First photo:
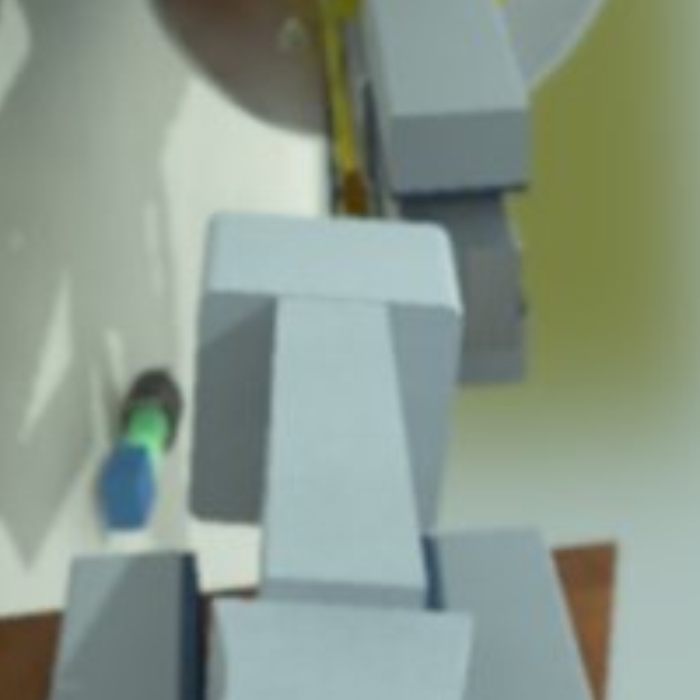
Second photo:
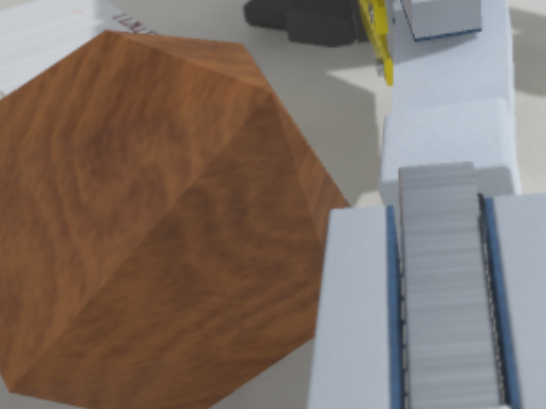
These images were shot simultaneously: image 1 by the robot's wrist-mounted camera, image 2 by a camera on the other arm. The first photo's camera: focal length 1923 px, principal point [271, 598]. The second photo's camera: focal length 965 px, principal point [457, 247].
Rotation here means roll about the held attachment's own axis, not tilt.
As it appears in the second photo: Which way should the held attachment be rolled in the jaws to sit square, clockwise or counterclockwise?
clockwise
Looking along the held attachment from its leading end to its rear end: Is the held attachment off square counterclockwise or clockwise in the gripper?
counterclockwise
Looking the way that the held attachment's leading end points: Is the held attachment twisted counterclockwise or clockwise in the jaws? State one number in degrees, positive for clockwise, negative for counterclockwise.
8
